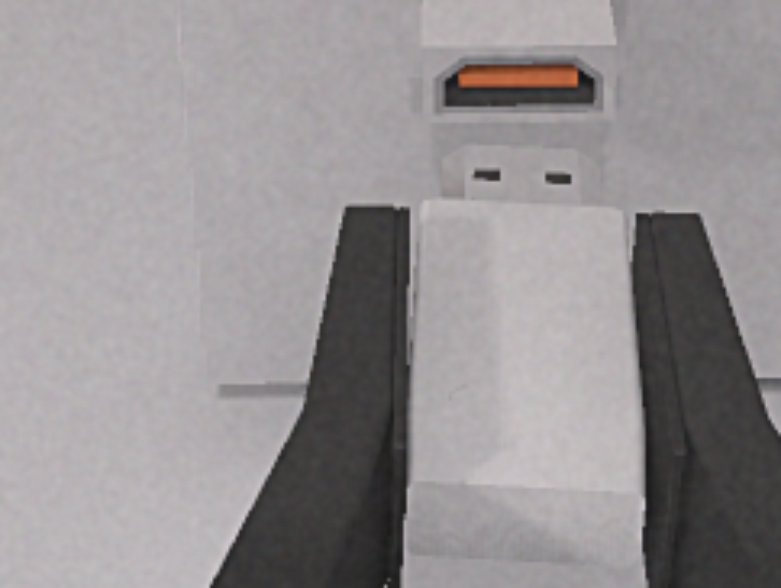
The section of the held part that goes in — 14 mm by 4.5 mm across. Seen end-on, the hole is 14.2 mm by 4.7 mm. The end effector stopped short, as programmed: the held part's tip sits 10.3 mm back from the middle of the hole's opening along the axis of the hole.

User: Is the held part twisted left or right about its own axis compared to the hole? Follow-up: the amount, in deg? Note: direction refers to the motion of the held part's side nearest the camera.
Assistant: 3° right
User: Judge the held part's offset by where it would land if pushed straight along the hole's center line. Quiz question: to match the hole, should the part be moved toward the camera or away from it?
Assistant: Toward it
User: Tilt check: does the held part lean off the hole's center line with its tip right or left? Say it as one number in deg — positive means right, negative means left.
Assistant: 2
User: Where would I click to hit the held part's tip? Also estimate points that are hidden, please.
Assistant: (520, 165)
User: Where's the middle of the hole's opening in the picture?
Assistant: (519, 84)
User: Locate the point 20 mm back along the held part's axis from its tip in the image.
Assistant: (522, 330)
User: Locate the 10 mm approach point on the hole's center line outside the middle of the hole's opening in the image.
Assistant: (524, 152)
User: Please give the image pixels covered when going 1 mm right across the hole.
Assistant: 10.7
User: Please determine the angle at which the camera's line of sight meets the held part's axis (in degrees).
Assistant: 39
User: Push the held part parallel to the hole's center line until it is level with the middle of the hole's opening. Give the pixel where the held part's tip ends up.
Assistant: (515, 95)
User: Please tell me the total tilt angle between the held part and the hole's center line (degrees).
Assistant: 2
